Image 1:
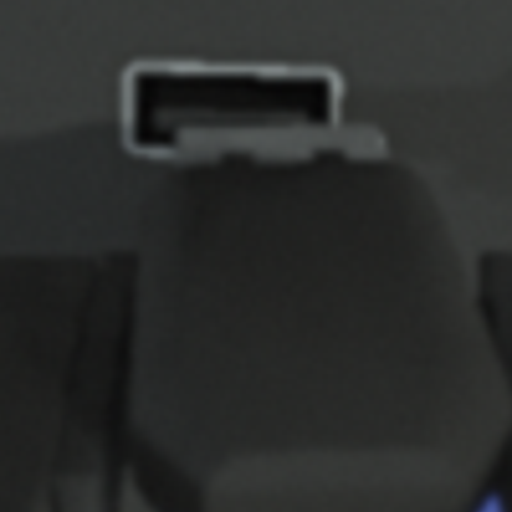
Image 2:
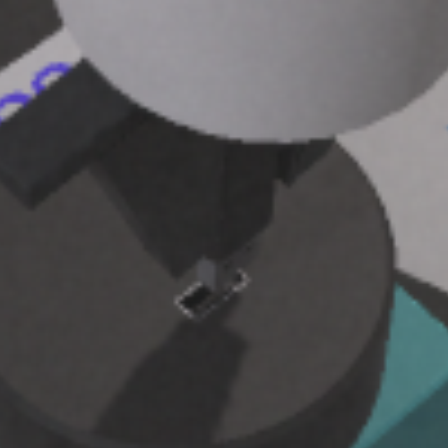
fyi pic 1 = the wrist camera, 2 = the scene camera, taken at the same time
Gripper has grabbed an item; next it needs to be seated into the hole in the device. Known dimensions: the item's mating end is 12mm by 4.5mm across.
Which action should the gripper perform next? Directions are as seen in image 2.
Roll the item 2.2° clockwise, as seen from its tail end. Move the item 0.0029 m to the left and 0.0011 m toward the viewer. Then push it straight in.
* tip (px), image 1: (278, 162)
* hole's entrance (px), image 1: (231, 111)
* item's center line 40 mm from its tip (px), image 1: (326, 465)
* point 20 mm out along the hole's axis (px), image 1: (229, 217)
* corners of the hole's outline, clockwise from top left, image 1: (130, 68), (334, 74), (330, 153), (130, 148)
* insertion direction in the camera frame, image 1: [-0.03, -0.41, 0.91]
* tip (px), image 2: (228, 267)
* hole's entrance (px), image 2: (212, 290)
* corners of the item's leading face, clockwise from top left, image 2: (196, 278), (243, 241), (260, 255), (213, 293)
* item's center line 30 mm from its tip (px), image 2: (235, 170)
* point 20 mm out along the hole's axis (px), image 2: (213, 231)
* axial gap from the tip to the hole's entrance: 0.0064 m
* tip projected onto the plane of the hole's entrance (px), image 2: (228, 285)
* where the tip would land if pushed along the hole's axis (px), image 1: (276, 131)
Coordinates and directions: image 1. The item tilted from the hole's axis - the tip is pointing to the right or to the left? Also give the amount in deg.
left, 1.9°
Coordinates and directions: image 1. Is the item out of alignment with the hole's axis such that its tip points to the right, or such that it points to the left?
left
